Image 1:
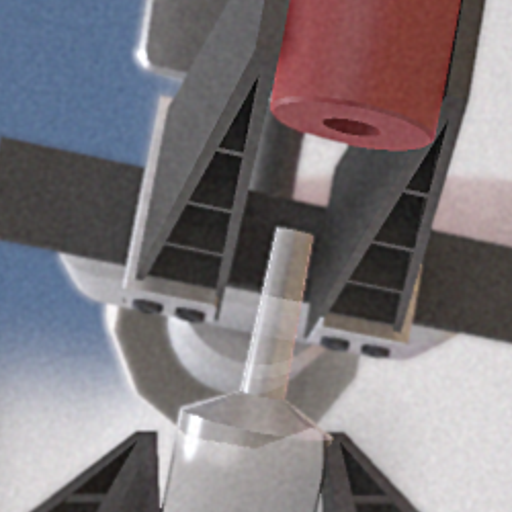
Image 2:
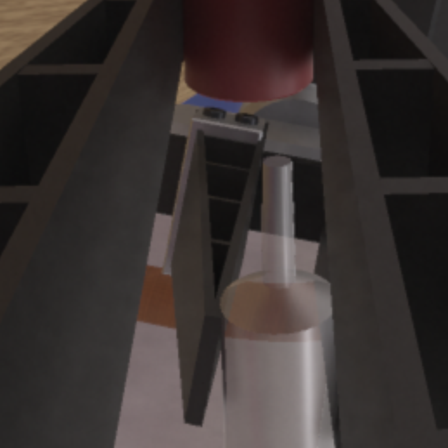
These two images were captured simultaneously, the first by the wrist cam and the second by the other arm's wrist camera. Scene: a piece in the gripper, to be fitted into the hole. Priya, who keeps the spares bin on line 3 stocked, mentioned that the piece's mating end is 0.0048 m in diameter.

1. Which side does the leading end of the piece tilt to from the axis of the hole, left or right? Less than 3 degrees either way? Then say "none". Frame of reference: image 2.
none

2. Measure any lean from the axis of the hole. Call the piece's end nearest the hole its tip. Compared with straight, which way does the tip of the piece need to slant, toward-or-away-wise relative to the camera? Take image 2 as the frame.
Toward the camera

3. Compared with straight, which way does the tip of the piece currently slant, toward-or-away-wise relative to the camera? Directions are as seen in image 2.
Away from the camera

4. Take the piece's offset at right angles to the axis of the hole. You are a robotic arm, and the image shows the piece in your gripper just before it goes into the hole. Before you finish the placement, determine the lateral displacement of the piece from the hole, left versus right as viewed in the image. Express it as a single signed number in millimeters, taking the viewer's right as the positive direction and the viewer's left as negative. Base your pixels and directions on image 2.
+3.7 mm

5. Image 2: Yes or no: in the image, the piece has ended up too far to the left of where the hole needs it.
No

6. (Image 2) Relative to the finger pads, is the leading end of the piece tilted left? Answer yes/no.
Yes
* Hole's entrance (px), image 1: (351, 127)
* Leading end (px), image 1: (295, 231)
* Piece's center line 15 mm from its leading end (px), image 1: (266, 373)
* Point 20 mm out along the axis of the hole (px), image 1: (316, 319)
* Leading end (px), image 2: (276, 161)
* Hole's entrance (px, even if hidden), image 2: (249, 78)
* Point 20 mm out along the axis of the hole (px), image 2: (250, 214)
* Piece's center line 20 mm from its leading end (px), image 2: (279, 297)
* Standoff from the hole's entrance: 11.4 mm
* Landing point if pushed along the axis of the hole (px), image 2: (276, 81)
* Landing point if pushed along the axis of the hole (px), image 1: (315, 122)
